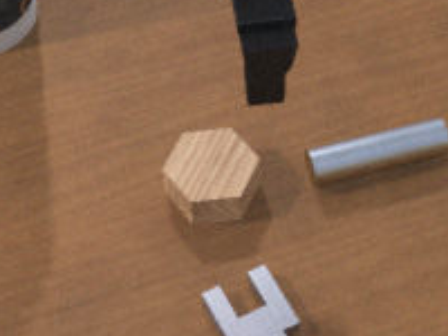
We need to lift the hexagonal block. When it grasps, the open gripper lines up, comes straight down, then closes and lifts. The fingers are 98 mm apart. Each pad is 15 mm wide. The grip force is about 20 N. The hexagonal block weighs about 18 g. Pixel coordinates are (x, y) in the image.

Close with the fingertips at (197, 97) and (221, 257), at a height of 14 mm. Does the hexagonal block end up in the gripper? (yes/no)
yes
